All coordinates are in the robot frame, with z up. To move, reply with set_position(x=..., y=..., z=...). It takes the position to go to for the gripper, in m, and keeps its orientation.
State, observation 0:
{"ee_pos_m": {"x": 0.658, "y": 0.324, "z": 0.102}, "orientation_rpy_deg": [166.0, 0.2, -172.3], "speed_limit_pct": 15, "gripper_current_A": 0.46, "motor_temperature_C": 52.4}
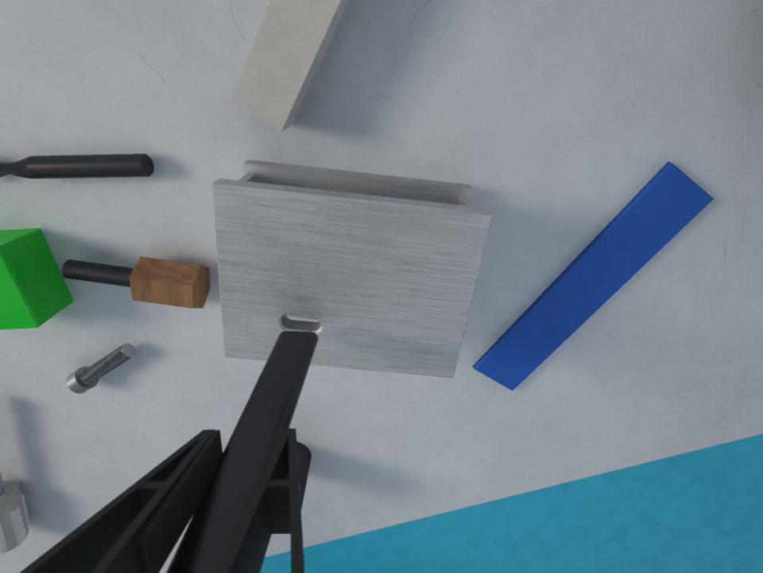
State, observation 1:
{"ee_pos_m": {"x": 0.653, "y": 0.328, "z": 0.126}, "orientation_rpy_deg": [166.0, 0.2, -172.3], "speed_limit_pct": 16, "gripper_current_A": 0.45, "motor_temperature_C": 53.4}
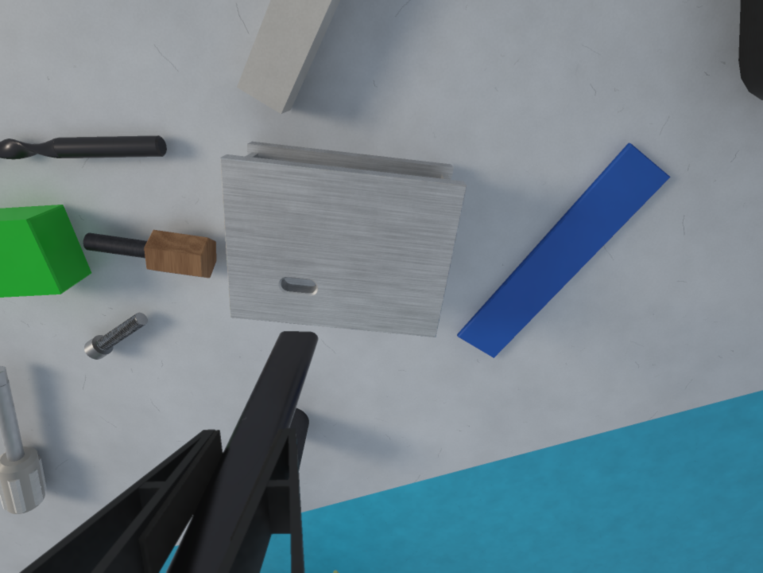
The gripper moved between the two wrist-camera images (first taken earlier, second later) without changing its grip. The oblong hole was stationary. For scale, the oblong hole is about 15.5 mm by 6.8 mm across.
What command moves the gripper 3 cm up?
set_position(x=0.653, y=0.328, z=0.156)
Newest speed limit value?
16%
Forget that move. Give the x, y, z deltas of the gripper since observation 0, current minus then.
{"x": -0.005, "y": 0.004, "z": 0.024}
